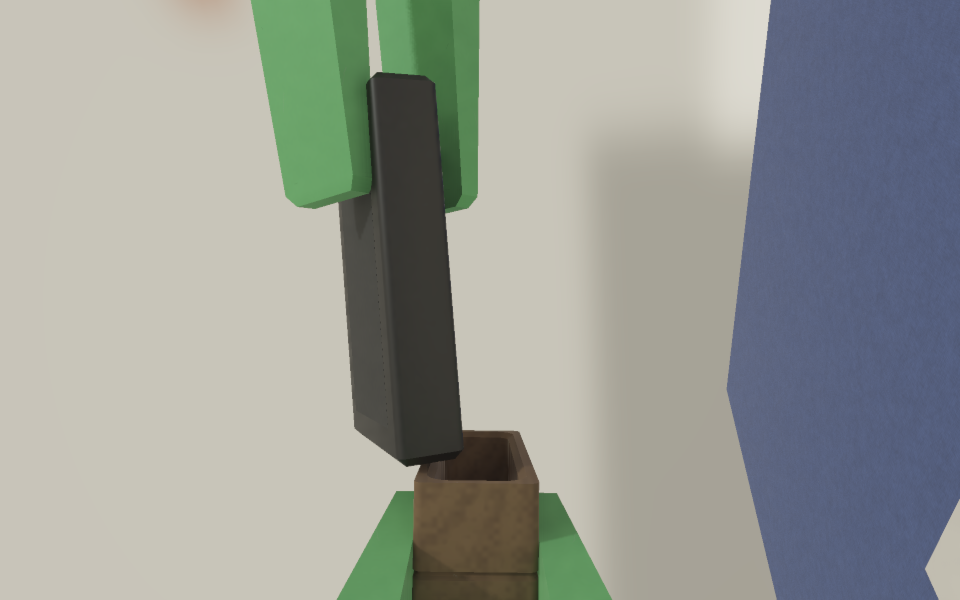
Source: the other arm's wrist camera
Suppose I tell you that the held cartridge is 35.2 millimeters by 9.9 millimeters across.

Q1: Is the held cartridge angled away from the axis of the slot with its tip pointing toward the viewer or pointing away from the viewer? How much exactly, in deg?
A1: 0°
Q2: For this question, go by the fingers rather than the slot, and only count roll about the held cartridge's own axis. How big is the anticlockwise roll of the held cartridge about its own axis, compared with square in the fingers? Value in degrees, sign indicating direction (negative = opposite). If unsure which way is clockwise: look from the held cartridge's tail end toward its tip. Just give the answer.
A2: -30
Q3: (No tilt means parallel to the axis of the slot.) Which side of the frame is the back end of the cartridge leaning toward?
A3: Left
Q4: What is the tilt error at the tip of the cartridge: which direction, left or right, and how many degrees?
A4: Right, 5°
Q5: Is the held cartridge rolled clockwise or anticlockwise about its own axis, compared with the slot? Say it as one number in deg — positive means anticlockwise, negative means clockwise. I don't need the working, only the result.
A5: 21
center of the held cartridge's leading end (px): [402, 445]
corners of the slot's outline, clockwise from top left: [446, 431], [507, 432], [521, 479], [432, 478]
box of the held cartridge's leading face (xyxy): [361, 429, 455, 467]
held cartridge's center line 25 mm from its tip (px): [391, 293]
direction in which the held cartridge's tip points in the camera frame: [0.08, 1.00, -0.04]
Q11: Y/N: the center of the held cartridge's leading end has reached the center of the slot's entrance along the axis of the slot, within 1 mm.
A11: yes
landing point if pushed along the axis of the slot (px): [402, 450]
